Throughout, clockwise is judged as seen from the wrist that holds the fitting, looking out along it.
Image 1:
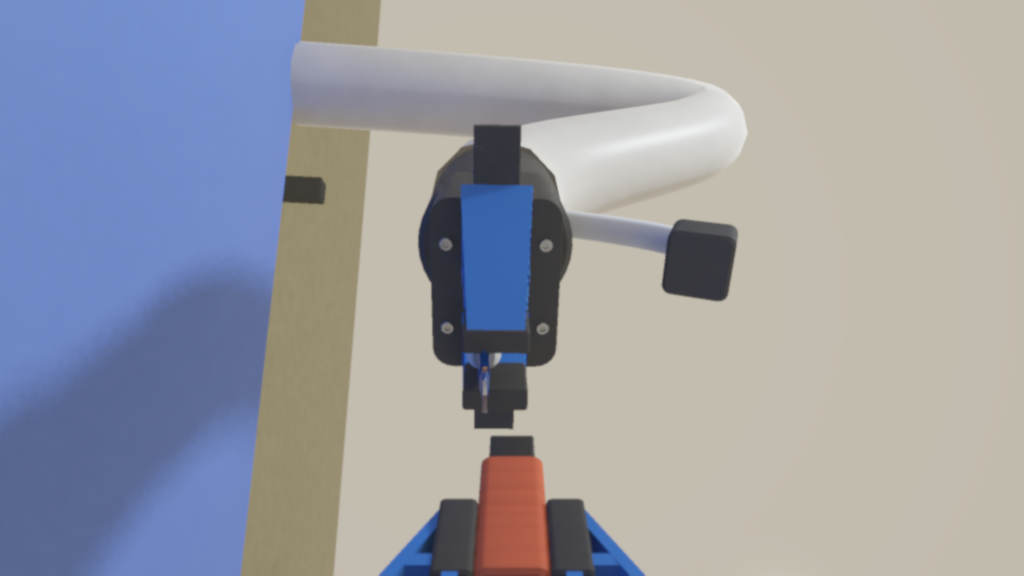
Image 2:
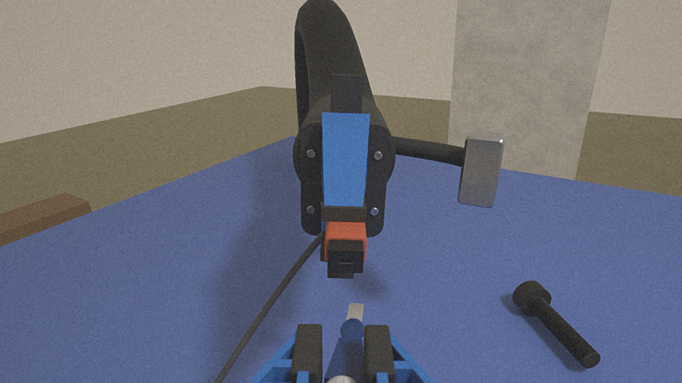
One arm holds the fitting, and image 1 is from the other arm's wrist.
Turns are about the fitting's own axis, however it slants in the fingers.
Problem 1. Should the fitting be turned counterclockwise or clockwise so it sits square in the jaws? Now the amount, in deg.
0°
